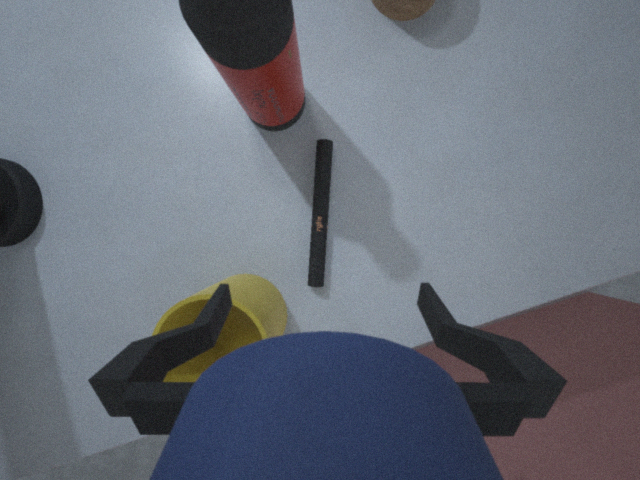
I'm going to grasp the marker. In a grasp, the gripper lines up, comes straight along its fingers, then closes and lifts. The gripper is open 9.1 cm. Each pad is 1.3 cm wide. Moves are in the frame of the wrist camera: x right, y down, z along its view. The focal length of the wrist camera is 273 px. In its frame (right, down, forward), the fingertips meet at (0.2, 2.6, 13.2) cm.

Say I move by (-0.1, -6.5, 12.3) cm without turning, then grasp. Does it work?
No.

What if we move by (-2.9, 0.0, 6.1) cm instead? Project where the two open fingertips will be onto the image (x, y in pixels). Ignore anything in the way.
(217, 277) and (345, 276)

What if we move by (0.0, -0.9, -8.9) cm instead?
(50, 347) and (623, 346)
